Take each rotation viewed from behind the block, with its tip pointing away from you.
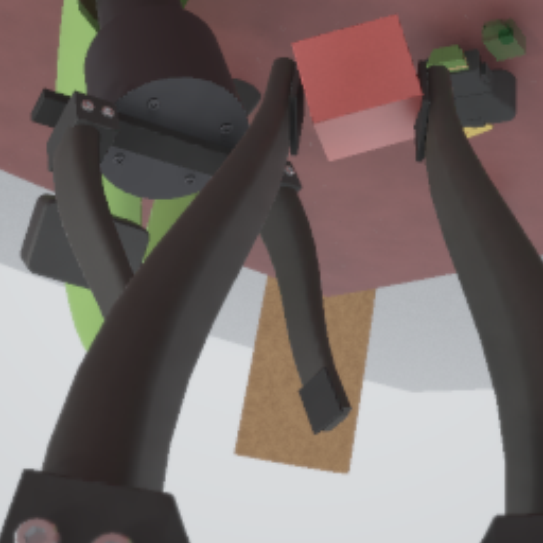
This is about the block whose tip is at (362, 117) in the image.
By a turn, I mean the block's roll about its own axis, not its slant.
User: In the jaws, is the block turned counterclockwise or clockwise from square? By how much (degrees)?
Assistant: counterclockwise, 18°
